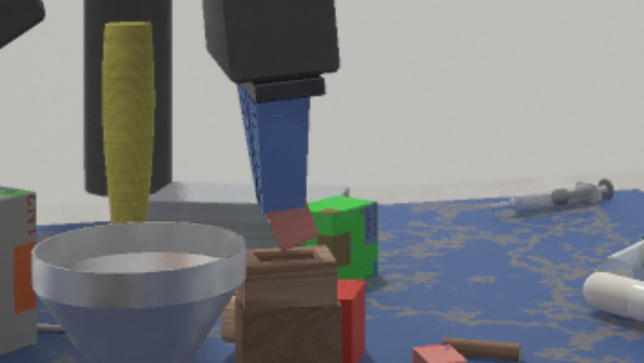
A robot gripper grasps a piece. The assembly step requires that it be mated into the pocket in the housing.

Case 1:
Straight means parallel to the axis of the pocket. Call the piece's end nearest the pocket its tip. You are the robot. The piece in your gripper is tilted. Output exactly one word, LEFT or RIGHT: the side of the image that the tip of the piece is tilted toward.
RIGHT
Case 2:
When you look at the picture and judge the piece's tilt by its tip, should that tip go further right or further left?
The tip should go further left.
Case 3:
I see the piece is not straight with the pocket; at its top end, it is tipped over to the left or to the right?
It is tipped to the left.
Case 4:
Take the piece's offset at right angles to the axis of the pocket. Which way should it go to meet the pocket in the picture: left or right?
Left
